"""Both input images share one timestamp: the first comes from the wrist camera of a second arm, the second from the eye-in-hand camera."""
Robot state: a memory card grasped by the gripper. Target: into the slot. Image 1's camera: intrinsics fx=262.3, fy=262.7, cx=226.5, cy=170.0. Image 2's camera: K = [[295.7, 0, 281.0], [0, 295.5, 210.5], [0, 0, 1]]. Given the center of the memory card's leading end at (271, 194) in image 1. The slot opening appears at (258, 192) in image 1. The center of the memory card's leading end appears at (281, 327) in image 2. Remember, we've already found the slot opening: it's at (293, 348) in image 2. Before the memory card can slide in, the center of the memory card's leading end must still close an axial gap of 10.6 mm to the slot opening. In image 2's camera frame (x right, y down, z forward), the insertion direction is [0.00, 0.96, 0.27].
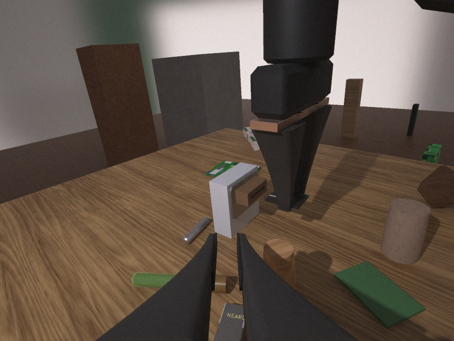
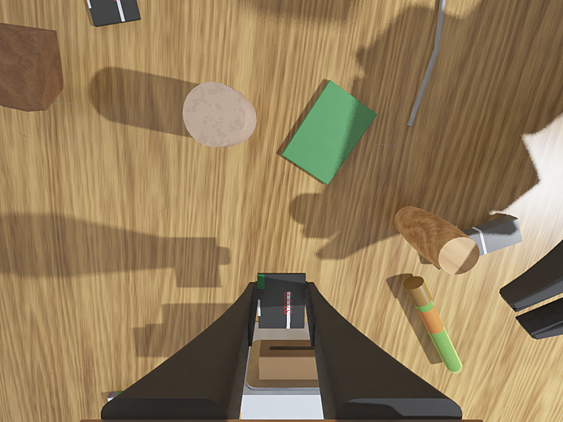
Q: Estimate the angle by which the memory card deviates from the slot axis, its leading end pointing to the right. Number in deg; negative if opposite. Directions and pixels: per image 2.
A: 0

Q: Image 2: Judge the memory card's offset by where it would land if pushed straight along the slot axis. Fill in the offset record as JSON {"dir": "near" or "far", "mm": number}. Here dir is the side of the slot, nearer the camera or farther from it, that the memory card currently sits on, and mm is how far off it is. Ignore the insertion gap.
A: {"dir": "far", "mm": 2.4}

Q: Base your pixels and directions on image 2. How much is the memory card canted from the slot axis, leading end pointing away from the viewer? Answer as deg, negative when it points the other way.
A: 2
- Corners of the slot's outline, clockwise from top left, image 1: (251, 196), (264, 185), (264, 188), (251, 199)
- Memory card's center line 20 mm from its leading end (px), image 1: (291, 199)
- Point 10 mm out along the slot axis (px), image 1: (267, 194)
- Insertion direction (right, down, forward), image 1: [-0.80, -0.18, 0.58]
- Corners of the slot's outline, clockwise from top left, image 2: (269, 346), (316, 346), (316, 349), (269, 349)
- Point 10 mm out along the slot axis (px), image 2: (293, 331)
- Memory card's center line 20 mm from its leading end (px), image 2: (281, 294)
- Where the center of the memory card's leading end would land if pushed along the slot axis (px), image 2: (281, 344)
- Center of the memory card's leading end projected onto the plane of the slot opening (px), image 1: (261, 191)
